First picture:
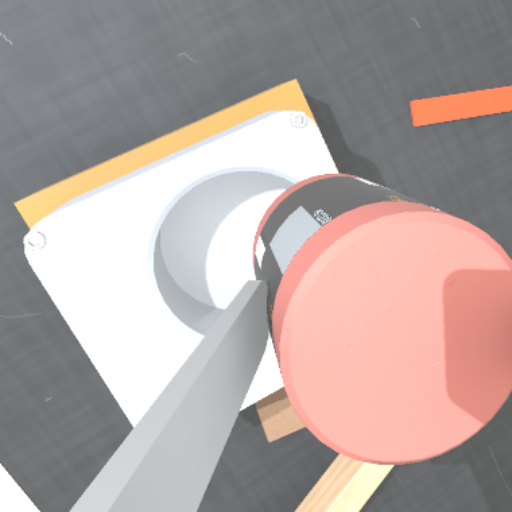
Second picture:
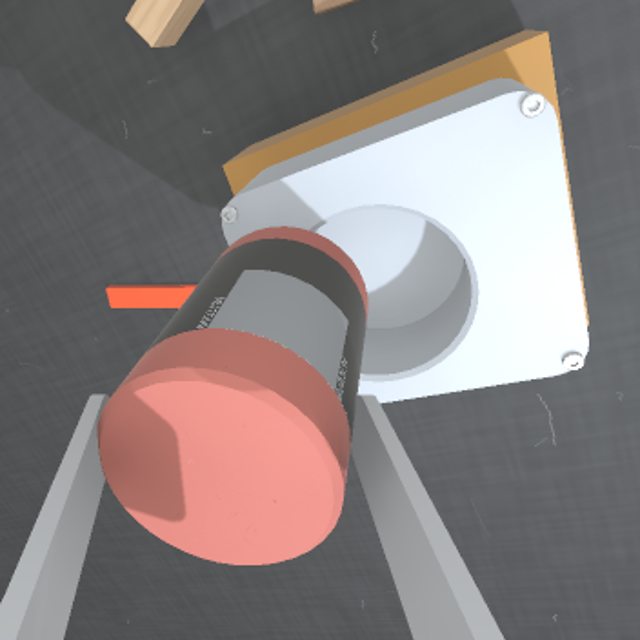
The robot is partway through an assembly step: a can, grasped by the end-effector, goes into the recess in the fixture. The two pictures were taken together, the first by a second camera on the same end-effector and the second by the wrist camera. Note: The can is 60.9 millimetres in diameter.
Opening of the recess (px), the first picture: (248, 259)
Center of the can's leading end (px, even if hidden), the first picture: (333, 251)
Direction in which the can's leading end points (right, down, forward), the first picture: [-0.28, -0.14, 0.95]
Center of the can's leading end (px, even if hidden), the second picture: (285, 303)
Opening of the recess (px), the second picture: (372, 300)
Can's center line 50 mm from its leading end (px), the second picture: (256, 374)
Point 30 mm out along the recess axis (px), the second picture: (365, 338)
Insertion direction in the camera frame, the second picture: [0.31, -0.51, 0.81]
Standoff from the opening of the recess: 7.1 mm
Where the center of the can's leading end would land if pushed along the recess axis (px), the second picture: (289, 295)
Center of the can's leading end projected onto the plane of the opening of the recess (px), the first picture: (329, 247)

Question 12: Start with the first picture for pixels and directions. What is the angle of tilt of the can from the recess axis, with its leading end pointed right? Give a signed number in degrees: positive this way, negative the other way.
1

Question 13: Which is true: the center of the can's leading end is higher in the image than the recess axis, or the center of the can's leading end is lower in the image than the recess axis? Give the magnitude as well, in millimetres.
Higher, 2.5 mm

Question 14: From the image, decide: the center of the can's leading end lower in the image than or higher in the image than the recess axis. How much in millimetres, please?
Higher, 2.5 mm

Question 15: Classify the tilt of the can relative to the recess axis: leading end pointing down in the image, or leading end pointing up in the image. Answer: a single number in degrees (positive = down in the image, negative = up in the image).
0

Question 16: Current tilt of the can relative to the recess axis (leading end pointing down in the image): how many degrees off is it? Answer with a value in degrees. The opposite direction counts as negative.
0

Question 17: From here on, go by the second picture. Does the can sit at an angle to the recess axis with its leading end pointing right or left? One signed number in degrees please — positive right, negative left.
-1
